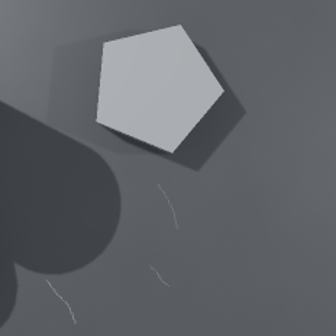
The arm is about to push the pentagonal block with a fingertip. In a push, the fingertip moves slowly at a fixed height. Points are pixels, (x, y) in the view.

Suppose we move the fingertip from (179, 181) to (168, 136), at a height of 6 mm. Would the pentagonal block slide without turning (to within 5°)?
Yes

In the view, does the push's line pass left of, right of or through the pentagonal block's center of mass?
Through it

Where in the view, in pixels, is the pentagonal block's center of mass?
(155, 88)

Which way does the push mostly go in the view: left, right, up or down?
up
